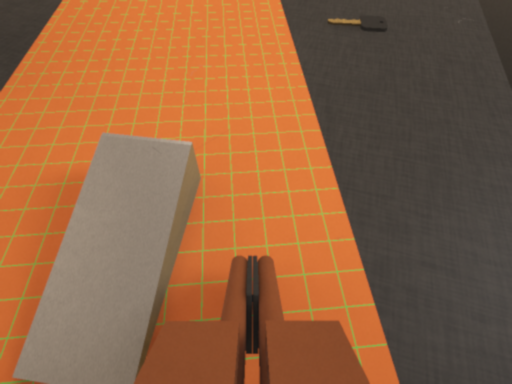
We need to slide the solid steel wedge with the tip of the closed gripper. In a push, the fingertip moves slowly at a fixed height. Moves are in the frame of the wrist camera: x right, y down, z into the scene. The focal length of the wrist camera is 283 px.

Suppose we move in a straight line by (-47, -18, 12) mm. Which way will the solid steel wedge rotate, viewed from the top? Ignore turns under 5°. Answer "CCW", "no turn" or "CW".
no turn
